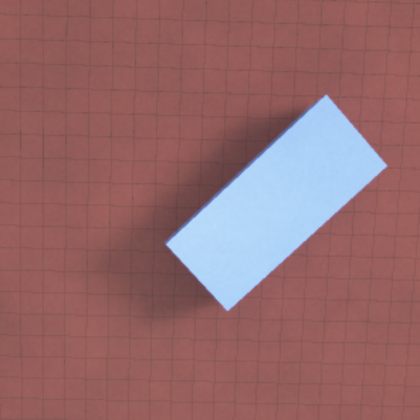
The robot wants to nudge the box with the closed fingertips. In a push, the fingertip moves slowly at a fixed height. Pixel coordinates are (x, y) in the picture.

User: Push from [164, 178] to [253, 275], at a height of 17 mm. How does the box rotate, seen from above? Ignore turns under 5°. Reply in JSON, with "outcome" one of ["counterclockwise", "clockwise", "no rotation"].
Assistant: {"outcome": "counterclockwise"}
